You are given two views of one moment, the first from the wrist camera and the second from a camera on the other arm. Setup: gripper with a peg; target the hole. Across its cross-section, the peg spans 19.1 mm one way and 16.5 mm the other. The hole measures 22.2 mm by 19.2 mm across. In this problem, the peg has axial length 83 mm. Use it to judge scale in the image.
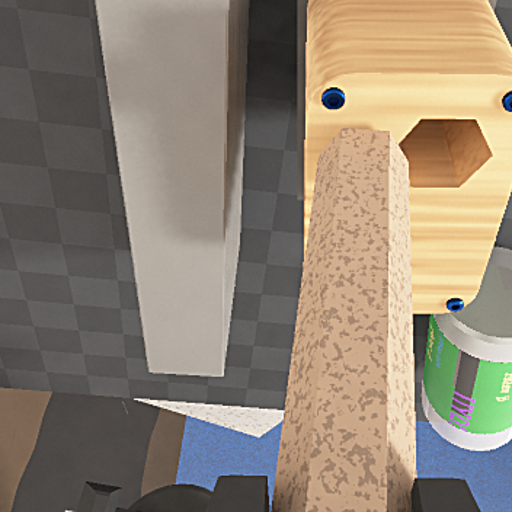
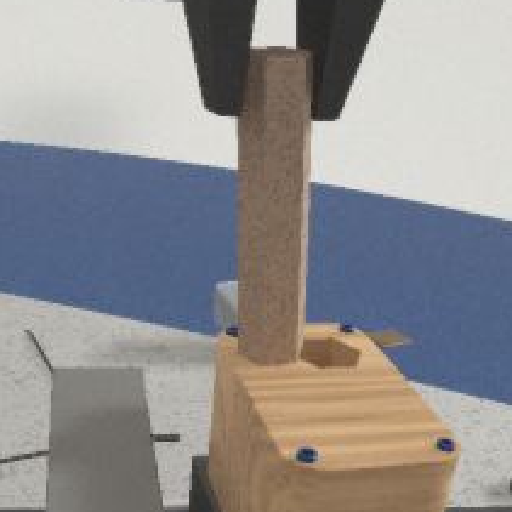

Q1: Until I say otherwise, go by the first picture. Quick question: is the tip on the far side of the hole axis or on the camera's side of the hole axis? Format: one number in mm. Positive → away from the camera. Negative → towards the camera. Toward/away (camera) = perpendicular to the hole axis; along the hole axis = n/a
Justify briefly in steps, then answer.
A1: The first picture: tip at (363,157), hole at (441,154)
The second picture: tip at (270,351), hole at (326,352)
Let g be the gap along the axis, d the offset away from the first picture's camera, and s the offset to the right in the first picture
s ≈ -16.2 mm
In the first picture it looks -3.5 mm out along the axis: 0.67 g + 0.74 d + 0.07 s = -3.5
In the second picture it looks -1.9 mm out along the axis: 0.91 g - 0.33 d + 0.25 s = -1.9
Solving: g = 0.9 mm, d = -4.0 mm
Final answer: -4.0
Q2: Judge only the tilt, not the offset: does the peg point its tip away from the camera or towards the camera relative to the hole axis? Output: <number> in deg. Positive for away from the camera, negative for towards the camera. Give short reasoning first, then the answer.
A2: If it were straight, the peg would be seen about 41° from end-on
It's seen about 43° from end-on
Its rear end leans 43 - 41 = 2° away from the camera, so its tip points towards the camera
Final answer: -2
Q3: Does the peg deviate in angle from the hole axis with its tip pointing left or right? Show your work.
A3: Tip at (363,157)
50 mm back along its center line: (351,381)
If it were straight, that would be at (385,374)
The difference has a component of 35.6 px left
At about 6.6 px/mm, that's 35.6 / 6.6 = 5.4 mm
Its rear end leans asin(5.4 / 50) = 6° that way, so its tip points right
Final answer: right
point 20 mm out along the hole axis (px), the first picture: (458,223)
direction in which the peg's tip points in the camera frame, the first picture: [0.11, -0.69, 0.71]
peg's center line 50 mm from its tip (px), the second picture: (274,179)
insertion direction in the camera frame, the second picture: [-0.06, 0.86, 0.50]
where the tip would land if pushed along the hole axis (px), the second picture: (270,354)
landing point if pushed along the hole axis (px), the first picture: (363,153)
